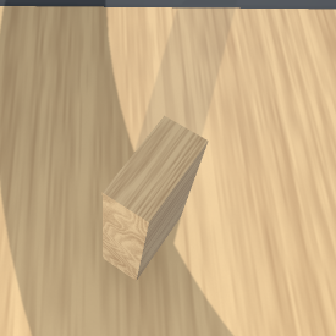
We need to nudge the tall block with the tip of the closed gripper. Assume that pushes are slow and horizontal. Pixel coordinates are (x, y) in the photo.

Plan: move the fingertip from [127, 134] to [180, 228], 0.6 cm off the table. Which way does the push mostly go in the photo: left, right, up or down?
down

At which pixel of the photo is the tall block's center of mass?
[148, 207]

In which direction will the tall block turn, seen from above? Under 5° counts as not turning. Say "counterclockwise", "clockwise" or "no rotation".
clockwise
